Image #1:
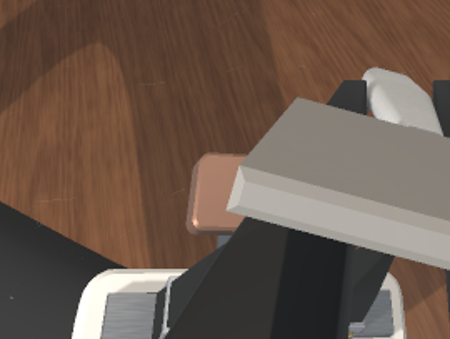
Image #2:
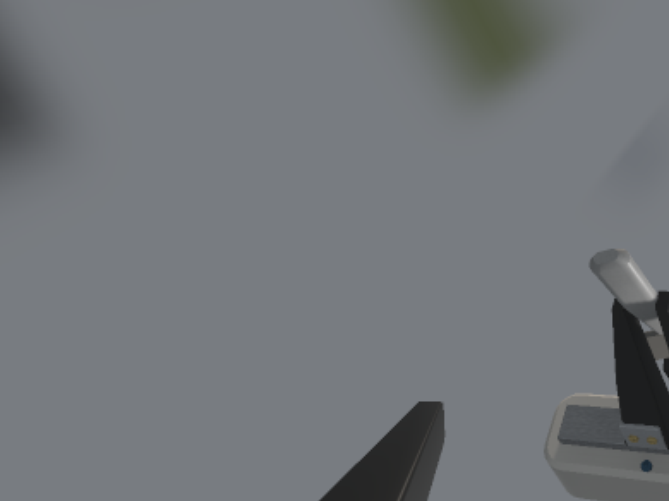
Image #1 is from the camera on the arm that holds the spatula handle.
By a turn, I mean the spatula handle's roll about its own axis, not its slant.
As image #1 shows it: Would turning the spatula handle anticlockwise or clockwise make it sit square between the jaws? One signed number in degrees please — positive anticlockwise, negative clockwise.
15
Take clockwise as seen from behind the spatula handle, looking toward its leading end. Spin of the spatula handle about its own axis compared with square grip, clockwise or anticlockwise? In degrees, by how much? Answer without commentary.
15° clockwise
